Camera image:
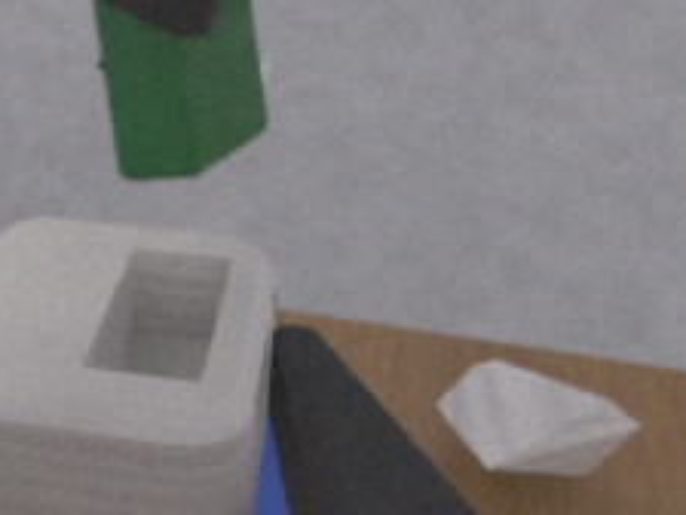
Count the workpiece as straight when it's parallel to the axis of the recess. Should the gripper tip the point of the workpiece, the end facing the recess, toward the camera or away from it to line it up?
Away from it

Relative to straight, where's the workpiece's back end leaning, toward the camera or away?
It's leaning away from the camera.

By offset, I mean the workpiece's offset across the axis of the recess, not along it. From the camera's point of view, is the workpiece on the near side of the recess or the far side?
The far side.

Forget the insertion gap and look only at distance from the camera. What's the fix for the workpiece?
Move it toward the camera.

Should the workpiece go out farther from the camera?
No

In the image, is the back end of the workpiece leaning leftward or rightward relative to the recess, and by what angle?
Leftward, 10°

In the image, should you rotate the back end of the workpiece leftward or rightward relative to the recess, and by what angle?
Rightward, 10°

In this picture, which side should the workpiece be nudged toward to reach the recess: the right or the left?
It should be nudged toward the left.

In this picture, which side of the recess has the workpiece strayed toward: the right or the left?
It has strayed toward the right.

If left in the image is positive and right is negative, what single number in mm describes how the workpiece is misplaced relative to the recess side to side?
-2.6 mm
